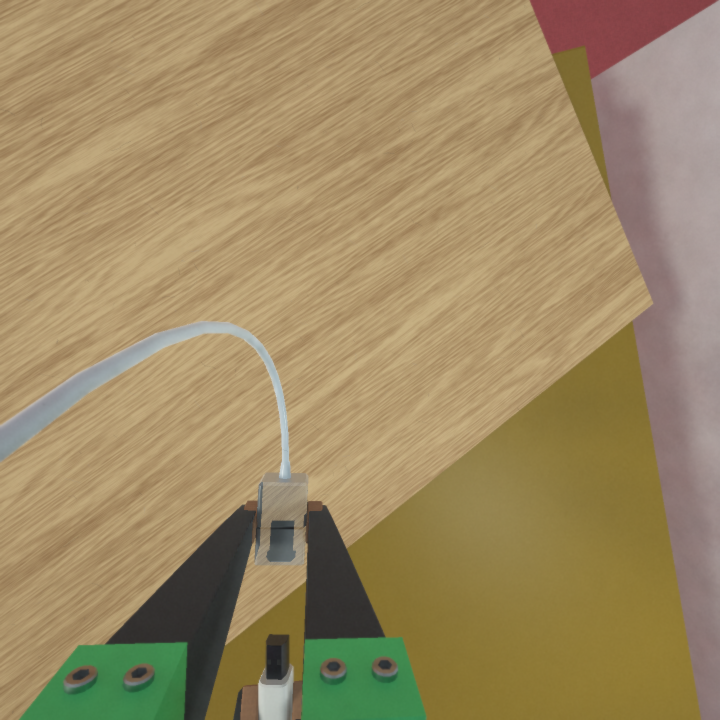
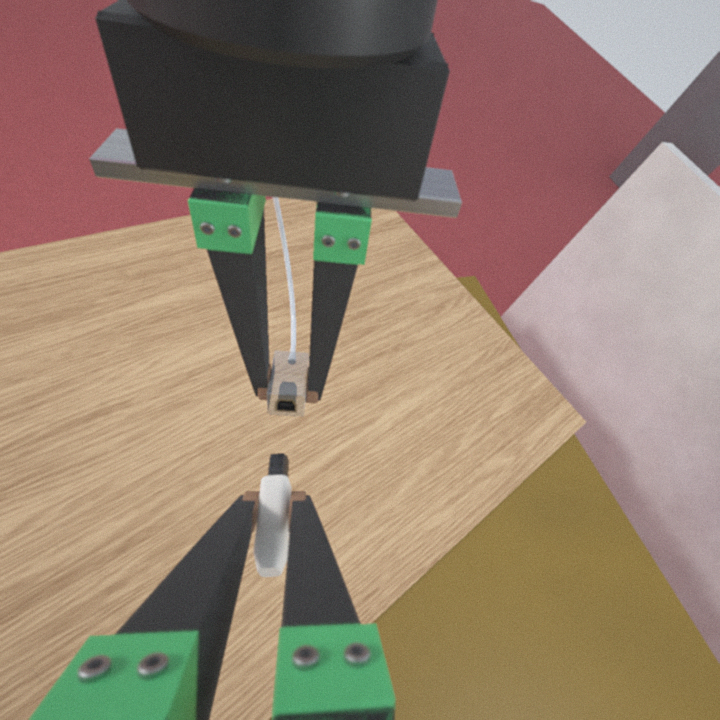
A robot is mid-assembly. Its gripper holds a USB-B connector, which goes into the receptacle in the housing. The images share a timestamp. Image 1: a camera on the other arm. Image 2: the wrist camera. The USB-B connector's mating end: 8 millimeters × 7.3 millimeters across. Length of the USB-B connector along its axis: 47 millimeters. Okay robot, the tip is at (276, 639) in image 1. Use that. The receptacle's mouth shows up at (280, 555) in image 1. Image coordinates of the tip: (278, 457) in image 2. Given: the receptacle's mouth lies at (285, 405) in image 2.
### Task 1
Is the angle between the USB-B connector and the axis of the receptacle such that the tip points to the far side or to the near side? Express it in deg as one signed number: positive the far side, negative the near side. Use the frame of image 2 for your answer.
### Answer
2
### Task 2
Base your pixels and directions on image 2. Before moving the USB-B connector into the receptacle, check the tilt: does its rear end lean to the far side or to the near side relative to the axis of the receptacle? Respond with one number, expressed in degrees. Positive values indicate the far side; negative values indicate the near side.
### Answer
-2
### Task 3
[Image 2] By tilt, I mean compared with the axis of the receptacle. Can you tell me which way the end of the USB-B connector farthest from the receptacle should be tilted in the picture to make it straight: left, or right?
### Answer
Left
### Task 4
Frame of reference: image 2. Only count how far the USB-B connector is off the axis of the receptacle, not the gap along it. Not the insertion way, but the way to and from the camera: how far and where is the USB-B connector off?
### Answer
2.2 mm too close to the camera
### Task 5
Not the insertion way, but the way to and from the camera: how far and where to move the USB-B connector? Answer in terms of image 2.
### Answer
2.2 mm farther from the camera
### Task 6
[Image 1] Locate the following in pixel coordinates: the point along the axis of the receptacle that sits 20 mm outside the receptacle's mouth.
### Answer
(278, 609)
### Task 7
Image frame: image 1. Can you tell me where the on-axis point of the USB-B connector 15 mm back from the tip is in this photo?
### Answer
(276, 681)
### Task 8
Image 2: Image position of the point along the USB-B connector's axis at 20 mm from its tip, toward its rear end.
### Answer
(275, 500)
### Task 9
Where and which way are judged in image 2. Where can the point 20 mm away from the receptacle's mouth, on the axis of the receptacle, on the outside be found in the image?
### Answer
(281, 440)
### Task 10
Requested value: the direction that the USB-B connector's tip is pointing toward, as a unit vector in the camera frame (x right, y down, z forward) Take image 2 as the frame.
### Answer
[-0.06, -0.71, 0.70]
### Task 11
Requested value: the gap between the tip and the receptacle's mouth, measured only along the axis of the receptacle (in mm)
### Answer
30.0
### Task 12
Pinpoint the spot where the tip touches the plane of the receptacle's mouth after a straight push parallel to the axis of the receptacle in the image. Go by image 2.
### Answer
(286, 402)
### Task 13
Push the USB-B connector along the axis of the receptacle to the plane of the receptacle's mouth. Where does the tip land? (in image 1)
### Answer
(280, 558)
